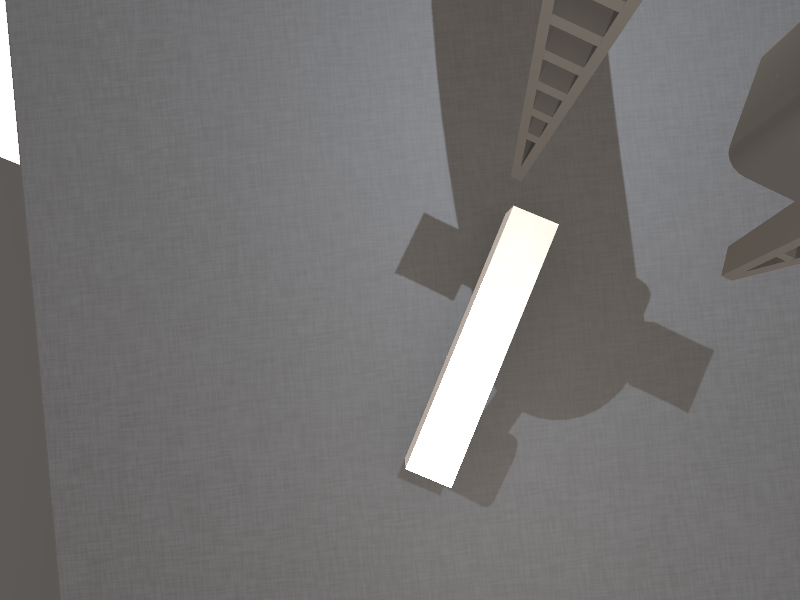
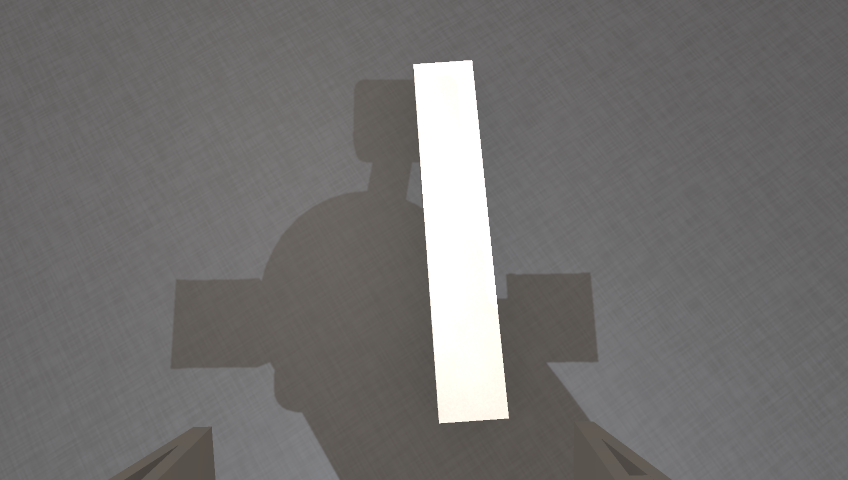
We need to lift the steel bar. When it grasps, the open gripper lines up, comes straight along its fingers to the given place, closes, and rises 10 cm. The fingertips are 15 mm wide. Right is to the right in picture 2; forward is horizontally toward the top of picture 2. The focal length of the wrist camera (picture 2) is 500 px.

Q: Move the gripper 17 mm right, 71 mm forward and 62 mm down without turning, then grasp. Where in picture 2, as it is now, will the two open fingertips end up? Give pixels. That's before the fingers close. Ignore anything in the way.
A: [338, 238] and [562, 234]

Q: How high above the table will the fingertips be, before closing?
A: 18 mm

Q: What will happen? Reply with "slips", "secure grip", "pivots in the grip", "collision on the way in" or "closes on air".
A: secure grip
